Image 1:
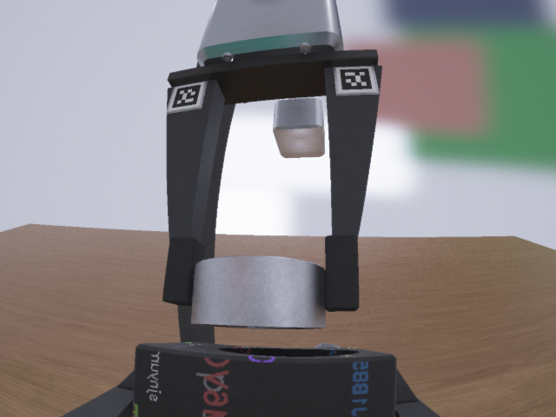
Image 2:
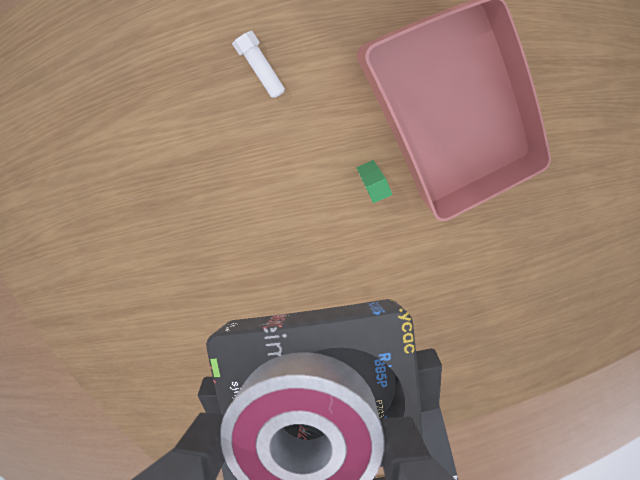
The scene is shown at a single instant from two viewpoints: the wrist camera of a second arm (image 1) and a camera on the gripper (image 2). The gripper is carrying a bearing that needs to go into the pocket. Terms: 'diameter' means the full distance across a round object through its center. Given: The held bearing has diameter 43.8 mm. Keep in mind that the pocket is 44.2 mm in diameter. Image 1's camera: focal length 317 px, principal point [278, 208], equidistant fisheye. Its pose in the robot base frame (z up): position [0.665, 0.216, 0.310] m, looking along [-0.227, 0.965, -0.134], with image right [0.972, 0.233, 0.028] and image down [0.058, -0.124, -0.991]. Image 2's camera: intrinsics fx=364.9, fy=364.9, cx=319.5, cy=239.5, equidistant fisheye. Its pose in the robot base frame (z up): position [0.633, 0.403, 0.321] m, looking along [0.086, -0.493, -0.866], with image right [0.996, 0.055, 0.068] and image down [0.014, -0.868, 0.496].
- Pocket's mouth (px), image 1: [288, 351]
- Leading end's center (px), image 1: [258, 327]
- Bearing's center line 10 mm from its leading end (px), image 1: [259, 298]
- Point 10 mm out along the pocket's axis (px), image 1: [289, 321]
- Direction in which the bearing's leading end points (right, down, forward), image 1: [-0.02, 0.92, -0.39]
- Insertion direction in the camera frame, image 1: [-0.03, 0.92, -0.38]
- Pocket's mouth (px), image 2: [338, 410]
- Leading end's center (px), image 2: [306, 417]
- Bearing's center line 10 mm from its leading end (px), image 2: [303, 433]
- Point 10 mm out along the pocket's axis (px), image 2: [339, 424]
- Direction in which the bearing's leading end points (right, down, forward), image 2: [0.04, 0.00, 1.00]
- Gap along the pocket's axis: 8 mm
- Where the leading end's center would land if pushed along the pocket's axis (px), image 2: [307, 407]
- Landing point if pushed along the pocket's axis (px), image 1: [257, 350]
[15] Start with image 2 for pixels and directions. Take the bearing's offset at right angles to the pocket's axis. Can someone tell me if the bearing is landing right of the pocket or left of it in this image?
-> It's landing left of it.
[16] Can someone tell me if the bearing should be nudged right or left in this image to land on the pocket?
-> It should be nudged right.
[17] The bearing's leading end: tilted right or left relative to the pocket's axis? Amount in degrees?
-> 1° right
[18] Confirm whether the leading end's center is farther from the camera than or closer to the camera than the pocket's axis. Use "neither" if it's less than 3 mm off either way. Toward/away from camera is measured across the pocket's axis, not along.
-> neither
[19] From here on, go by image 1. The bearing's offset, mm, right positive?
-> -10 mm
